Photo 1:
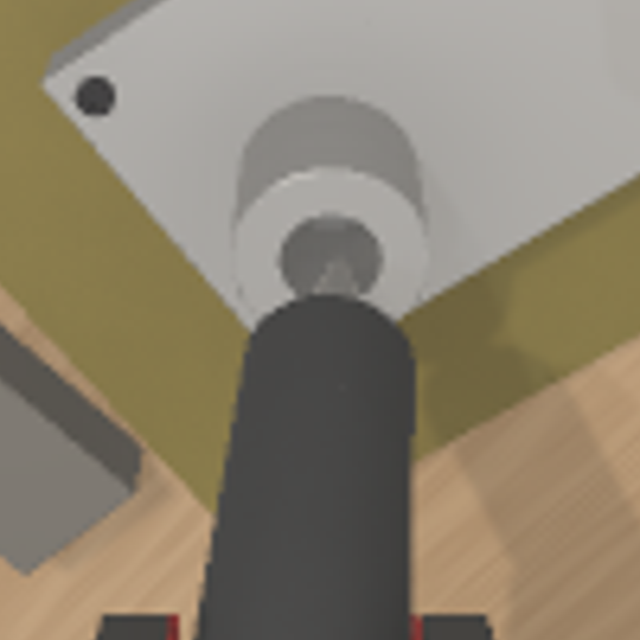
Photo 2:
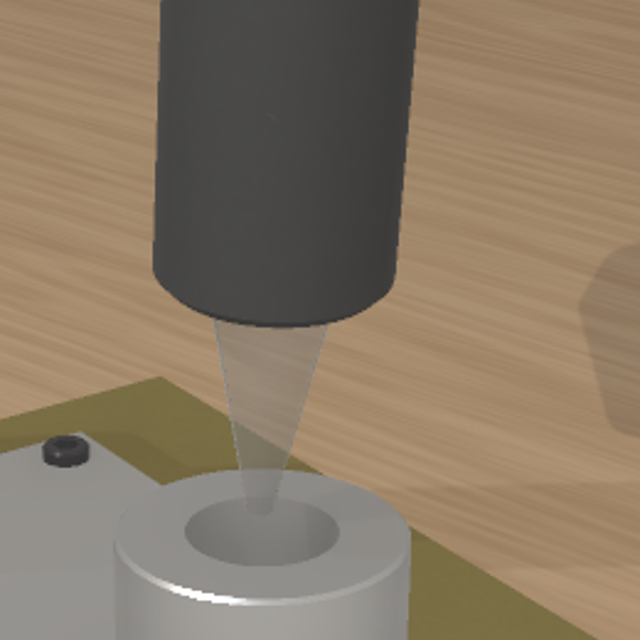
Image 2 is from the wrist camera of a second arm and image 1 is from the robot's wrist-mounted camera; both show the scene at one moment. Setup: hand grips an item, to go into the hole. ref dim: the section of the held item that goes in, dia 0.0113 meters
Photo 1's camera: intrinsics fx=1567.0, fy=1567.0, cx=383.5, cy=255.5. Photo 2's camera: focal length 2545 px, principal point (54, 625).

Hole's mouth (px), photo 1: (330, 260)
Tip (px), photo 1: (339, 265)
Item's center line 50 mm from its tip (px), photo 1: (314, 517)
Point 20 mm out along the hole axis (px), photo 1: (332, 341)
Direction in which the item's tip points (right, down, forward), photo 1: [0.03, -0.51, 0.86]
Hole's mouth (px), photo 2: (261, 530)
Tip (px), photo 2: (259, 509)
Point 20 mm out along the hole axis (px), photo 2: (264, 319)
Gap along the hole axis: 1.6 mm
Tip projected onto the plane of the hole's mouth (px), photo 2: (259, 525)
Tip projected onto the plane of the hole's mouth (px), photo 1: (339, 259)
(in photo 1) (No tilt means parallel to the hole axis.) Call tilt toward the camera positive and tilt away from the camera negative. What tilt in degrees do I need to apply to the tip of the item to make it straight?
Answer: -2°
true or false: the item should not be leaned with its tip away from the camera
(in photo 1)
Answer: false
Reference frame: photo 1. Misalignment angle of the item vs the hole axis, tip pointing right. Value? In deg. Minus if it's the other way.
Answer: 4
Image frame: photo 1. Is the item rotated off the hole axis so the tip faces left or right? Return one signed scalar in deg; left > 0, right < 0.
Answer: -4
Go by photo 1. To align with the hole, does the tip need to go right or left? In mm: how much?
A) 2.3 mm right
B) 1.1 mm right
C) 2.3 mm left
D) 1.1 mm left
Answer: D
